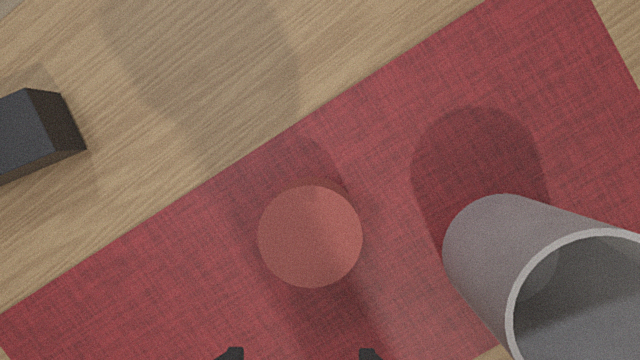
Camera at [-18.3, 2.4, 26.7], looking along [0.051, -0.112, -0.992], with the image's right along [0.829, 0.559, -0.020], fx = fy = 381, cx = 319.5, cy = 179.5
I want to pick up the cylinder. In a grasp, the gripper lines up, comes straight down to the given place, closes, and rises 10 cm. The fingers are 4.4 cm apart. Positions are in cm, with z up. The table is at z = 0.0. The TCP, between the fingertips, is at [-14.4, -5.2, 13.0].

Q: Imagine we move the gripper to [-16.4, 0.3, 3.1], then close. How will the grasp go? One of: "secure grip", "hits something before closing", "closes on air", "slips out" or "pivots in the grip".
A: hits something before closing
